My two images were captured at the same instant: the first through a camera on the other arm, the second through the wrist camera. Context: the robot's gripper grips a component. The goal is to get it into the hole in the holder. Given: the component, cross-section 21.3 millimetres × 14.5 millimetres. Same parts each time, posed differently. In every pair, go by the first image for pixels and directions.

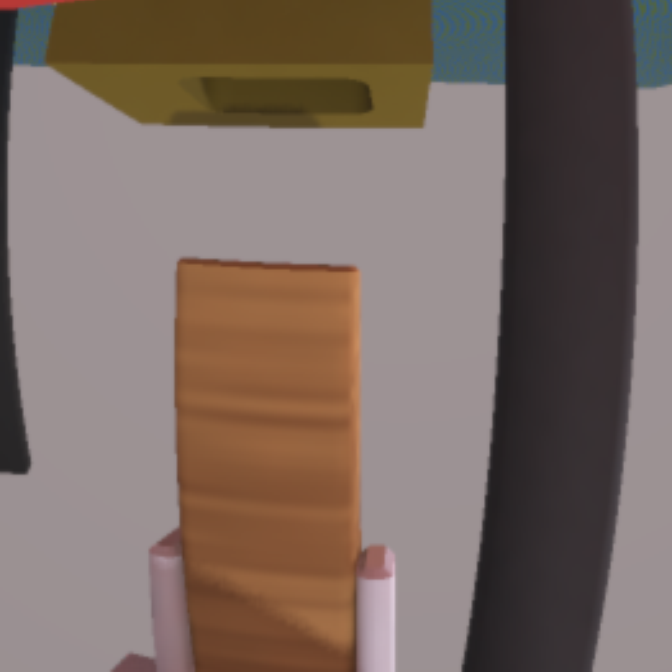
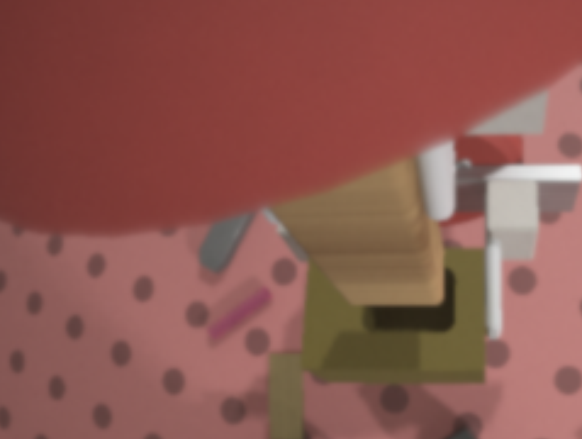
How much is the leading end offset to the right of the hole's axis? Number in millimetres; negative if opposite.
0

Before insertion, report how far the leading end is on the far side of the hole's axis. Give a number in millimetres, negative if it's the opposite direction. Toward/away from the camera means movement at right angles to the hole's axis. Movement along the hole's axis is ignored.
0

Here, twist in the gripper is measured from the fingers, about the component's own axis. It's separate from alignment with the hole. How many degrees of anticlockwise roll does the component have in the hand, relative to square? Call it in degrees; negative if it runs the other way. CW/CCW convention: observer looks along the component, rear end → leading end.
0

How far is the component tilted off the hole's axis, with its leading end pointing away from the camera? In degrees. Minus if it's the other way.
0

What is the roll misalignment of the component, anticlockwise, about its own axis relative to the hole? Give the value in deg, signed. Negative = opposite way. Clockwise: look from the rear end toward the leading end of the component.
0

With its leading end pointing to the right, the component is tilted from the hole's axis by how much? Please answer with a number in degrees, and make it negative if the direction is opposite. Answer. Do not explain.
0
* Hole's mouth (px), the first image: (279, 97)

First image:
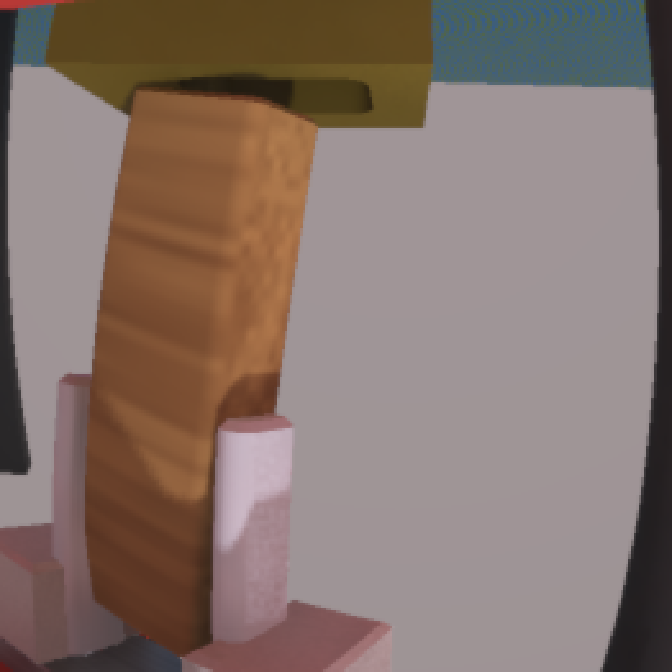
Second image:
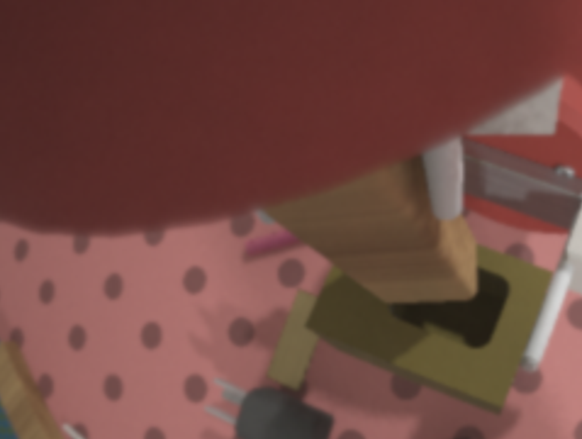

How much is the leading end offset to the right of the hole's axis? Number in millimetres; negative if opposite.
-7

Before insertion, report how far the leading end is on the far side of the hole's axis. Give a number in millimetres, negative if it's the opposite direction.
-2

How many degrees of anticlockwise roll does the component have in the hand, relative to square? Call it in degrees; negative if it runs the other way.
0

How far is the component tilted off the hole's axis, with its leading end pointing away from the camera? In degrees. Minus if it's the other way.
-6

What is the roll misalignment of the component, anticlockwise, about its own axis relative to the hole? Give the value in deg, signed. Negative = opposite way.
22

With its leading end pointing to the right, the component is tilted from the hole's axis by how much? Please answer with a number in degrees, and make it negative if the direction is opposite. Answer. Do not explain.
7
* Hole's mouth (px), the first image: (279, 97)
